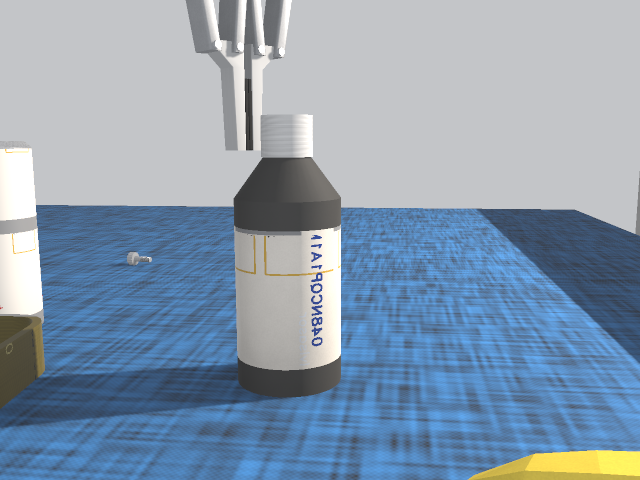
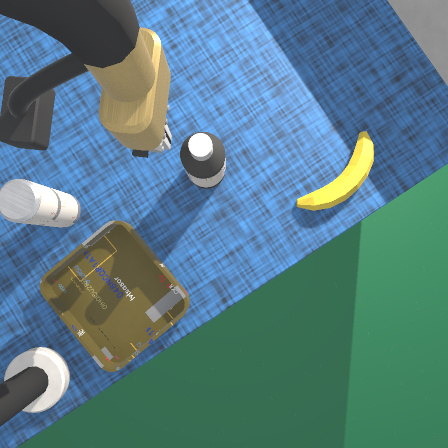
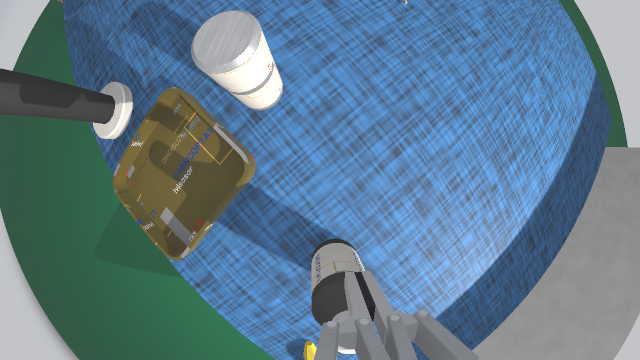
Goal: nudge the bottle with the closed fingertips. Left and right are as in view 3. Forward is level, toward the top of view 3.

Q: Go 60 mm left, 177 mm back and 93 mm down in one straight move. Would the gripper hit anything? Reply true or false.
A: true
